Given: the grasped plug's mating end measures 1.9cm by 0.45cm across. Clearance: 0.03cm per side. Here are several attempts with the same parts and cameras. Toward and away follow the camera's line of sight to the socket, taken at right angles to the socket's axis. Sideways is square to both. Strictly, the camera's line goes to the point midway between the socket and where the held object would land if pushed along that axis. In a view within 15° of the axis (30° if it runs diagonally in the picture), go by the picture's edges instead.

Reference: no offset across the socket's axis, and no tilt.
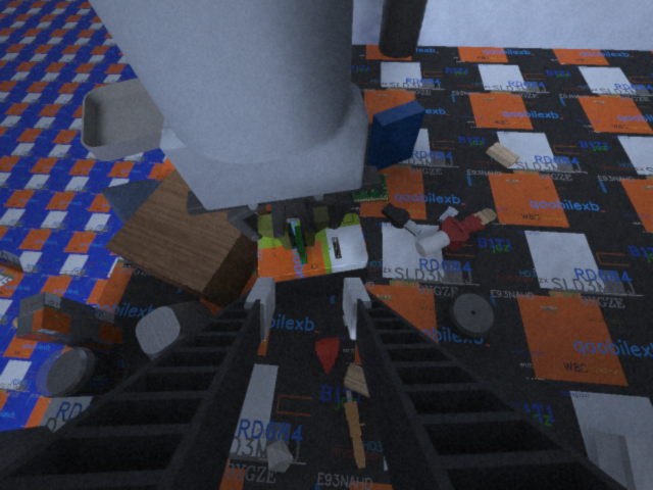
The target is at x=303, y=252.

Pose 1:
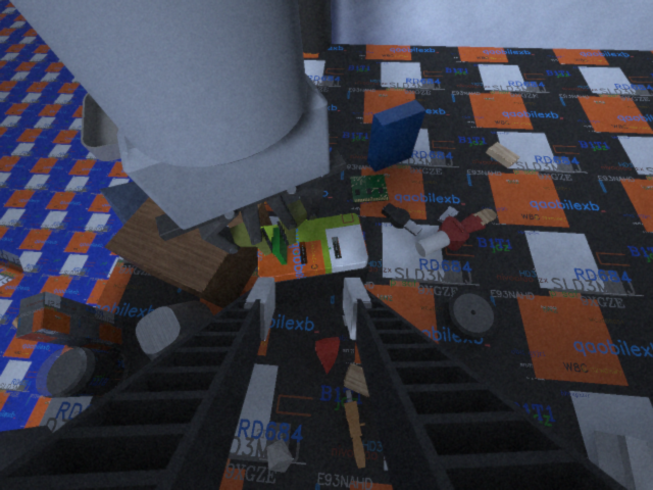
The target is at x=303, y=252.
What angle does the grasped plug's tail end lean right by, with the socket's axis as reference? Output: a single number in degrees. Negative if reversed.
-4

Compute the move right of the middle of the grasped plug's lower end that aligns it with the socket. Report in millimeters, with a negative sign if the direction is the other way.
14

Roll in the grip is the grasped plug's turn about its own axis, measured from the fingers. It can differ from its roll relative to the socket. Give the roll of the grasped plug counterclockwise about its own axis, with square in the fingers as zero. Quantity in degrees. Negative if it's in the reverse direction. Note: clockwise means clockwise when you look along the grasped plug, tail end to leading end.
-22

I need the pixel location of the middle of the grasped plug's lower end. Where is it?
x=284, y=253

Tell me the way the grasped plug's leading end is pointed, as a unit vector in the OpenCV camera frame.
[0.09, 0.45, 0.89]

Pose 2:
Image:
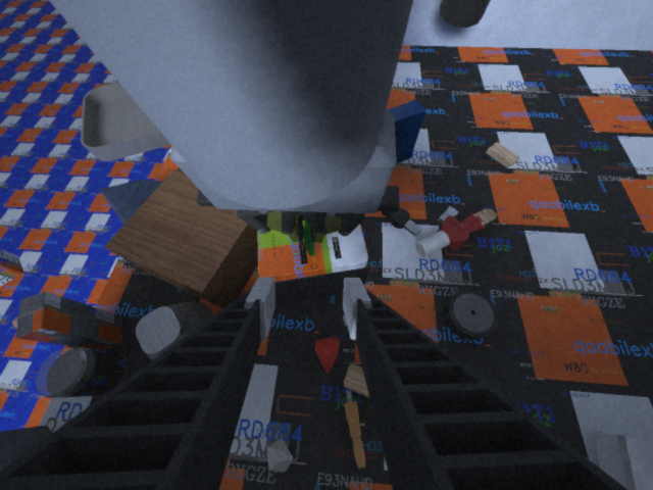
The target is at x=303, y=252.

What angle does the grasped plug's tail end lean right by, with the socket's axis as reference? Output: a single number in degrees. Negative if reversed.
-4

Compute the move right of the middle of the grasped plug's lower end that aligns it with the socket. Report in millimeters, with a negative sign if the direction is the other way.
-8

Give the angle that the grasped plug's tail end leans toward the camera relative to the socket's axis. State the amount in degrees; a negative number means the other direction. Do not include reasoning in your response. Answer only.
6

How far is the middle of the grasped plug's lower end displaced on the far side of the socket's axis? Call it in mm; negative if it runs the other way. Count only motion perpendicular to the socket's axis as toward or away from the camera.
3

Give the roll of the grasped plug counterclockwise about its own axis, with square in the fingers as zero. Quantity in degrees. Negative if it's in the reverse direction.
3

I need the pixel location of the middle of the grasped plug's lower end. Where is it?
x=312, y=244

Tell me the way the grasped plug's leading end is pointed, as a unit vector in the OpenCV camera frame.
[0.06, 0.36, 0.93]
